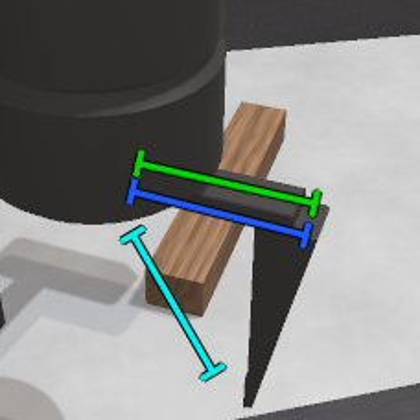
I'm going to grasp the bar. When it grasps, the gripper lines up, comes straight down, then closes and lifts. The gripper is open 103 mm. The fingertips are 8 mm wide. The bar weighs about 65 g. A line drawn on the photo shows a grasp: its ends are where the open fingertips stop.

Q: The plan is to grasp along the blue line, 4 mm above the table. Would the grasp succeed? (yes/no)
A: yes
